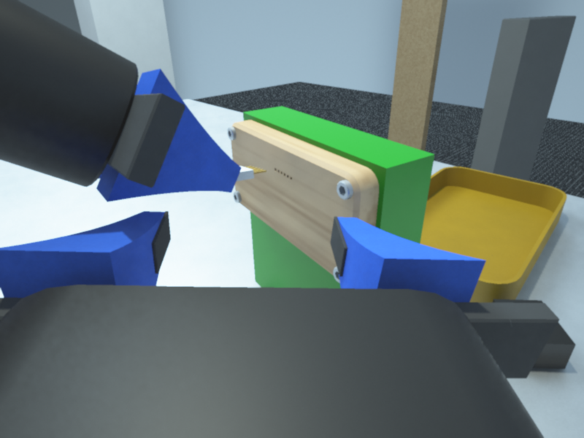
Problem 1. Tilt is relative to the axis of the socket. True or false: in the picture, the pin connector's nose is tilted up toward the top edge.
False

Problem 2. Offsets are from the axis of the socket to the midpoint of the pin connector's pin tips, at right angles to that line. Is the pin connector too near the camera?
No

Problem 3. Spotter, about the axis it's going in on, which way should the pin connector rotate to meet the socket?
Clockwise

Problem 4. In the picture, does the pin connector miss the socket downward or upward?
It misses upward in the picture.

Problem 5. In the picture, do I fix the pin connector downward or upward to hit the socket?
Fix it downward in the picture.
